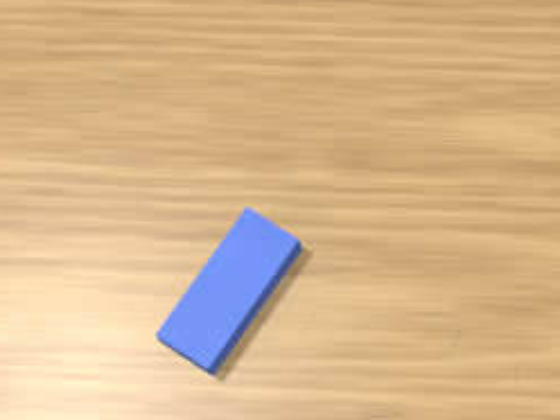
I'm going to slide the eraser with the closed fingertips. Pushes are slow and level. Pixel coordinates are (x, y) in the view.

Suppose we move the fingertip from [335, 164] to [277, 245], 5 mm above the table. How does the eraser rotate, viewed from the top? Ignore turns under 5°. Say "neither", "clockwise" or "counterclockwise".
neither
